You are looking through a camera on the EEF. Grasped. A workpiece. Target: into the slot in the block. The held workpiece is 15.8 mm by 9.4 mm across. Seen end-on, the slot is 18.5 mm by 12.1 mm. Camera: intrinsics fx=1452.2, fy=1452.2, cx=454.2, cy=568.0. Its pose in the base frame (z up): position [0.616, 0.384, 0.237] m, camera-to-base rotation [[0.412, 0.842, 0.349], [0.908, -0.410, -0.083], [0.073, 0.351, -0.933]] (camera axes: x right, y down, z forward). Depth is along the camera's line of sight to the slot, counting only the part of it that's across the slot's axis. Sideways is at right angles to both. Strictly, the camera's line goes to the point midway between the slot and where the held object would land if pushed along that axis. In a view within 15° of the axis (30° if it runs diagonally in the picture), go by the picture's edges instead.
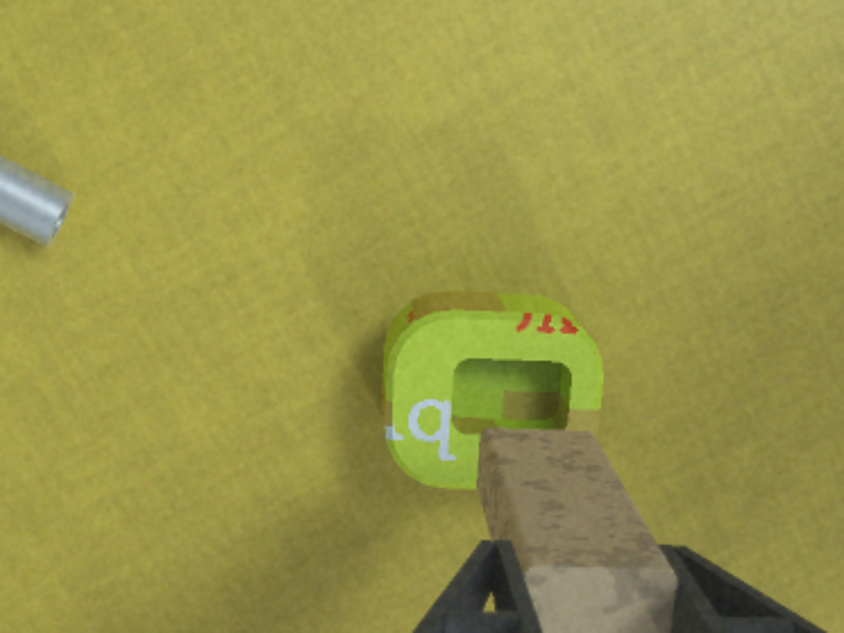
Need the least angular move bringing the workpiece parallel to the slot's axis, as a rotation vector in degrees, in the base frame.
[0, 0, 0]
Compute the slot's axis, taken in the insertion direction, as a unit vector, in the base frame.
[0.00, 0.00, -1.00]
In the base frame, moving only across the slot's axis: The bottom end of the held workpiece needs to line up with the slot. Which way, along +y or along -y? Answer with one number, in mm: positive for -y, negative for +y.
-0.5
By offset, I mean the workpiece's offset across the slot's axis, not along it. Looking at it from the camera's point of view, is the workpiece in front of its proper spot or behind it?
behind
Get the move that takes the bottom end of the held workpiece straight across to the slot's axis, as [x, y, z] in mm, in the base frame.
[-1.0, 0.5, 0.0]
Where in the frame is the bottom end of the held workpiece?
(535, 462)
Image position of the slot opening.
(511, 398)
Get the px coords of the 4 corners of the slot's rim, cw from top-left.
(454, 357), (573, 362), (566, 437), (449, 434)
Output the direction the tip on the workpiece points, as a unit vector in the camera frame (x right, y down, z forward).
[-0.07, -0.35, 0.93]
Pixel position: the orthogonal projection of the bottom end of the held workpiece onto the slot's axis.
(536, 454)
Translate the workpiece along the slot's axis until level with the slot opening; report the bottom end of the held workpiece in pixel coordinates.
(510, 405)
